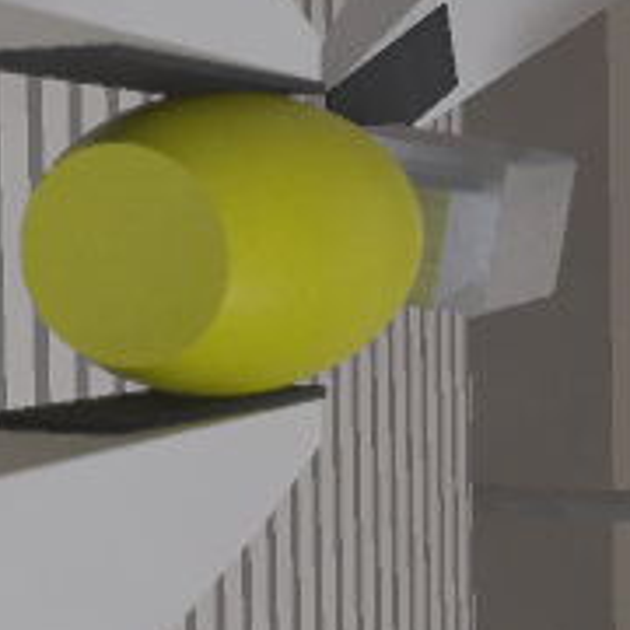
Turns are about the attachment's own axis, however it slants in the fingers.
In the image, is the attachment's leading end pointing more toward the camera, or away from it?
away
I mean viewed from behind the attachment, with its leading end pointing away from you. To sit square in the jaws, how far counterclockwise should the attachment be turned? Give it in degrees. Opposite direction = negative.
11
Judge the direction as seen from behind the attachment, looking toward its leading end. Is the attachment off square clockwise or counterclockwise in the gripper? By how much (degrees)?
11° clockwise
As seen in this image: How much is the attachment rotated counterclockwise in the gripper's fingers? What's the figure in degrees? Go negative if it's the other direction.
-11
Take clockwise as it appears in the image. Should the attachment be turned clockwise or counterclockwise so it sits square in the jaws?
counterclockwise
